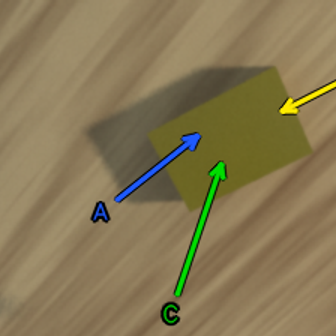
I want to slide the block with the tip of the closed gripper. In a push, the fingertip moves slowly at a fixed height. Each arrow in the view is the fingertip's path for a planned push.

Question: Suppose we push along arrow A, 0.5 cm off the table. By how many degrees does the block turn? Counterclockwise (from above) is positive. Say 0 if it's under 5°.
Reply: -9
